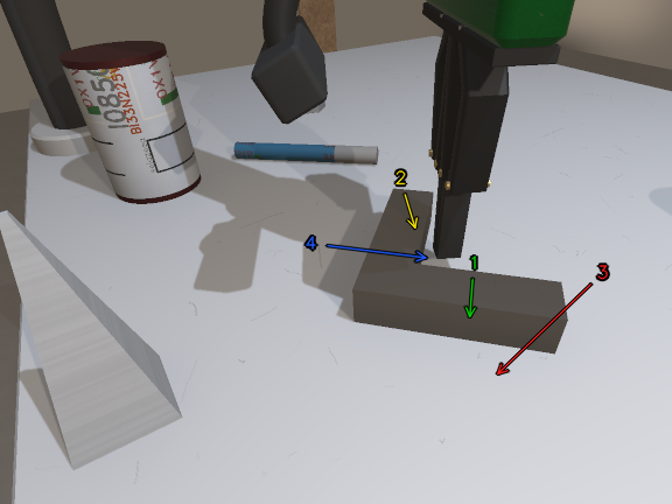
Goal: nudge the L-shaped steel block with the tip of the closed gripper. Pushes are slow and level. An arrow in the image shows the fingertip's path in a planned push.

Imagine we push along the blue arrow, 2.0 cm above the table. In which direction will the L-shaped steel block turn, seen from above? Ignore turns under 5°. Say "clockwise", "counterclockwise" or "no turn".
no turn
